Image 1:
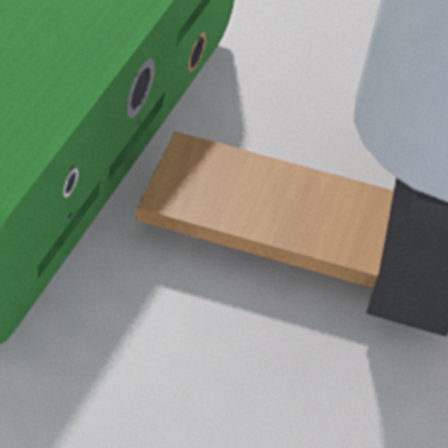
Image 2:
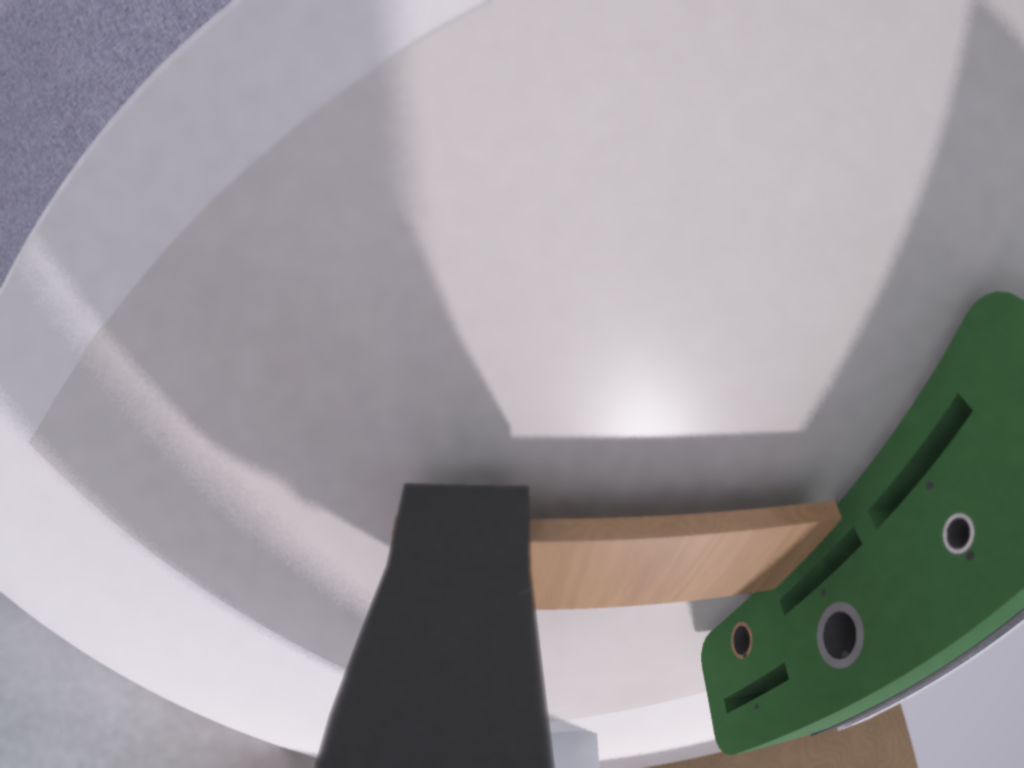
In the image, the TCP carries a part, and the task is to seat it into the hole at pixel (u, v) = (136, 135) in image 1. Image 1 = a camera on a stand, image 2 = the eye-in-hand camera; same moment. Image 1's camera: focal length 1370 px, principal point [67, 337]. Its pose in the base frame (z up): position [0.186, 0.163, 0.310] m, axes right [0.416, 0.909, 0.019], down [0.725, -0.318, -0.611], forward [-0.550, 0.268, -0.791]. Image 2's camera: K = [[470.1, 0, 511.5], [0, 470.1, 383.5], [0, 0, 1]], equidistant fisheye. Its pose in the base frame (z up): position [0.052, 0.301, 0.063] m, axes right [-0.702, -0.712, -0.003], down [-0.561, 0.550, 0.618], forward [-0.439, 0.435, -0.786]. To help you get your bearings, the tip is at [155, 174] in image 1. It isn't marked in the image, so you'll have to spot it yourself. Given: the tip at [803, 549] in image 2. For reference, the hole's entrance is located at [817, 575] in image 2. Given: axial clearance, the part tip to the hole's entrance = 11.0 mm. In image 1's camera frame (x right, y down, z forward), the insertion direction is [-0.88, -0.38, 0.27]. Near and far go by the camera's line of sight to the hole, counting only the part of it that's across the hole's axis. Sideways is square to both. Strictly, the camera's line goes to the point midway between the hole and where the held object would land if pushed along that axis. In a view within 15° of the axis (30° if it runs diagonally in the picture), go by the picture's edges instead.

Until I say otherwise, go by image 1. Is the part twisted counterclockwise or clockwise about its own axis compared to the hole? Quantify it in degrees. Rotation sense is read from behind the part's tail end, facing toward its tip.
Clockwise, 4°
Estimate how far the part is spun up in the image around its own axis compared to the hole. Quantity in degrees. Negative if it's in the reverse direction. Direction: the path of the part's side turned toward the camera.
4
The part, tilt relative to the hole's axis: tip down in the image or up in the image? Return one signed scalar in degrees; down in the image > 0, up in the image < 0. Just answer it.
6
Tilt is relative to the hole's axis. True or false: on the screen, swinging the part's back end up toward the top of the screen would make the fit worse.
True
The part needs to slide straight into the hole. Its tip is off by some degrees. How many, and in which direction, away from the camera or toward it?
5 degrees, toward the camera.
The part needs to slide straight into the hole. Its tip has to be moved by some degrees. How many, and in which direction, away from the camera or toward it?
5 degrees, away from the camera.
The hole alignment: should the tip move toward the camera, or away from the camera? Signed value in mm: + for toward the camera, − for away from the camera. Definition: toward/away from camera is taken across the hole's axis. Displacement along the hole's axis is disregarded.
-3.6
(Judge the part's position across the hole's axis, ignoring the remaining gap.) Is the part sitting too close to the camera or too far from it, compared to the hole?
Too close
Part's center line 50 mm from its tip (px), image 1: [315, 218]
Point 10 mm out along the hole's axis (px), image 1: [166, 146]
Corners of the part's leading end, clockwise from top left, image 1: [174, 130], [172, 143], [135, 220], [136, 207]
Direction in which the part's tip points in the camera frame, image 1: [-0.94, -0.29, 0.19]
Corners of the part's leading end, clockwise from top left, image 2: [834, 500], [842, 518], [775, 588], [770, 573]
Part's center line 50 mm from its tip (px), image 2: [621, 568]
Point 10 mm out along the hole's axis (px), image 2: [791, 578]
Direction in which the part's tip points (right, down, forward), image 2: [1.00, 0.01, 0.00]
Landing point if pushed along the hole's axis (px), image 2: [831, 547]
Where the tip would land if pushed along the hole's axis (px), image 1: [123, 161]
